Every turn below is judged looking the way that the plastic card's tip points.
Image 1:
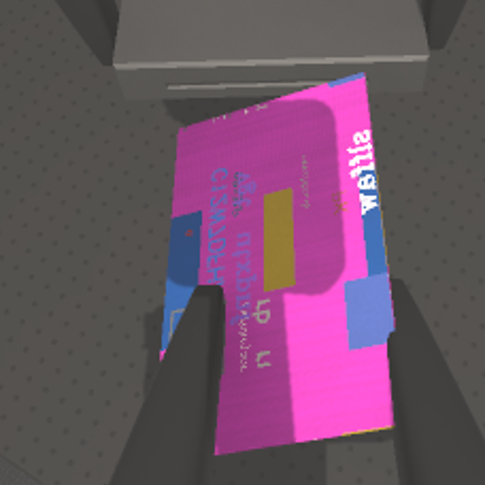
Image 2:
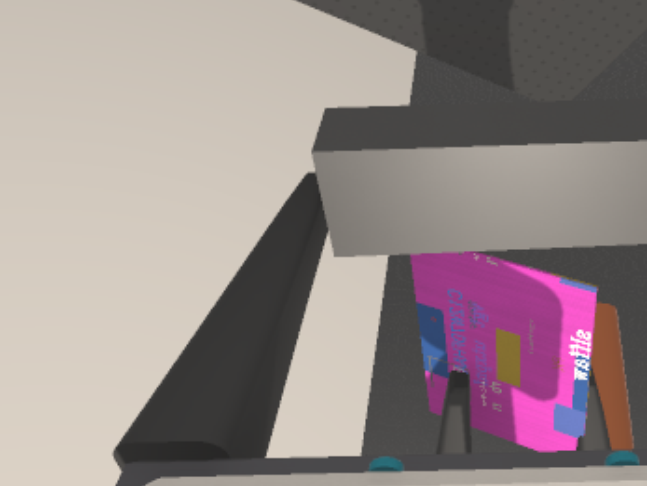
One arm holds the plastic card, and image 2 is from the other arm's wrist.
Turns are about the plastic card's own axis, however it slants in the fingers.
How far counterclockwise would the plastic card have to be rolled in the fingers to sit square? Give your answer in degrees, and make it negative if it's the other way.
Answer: -23
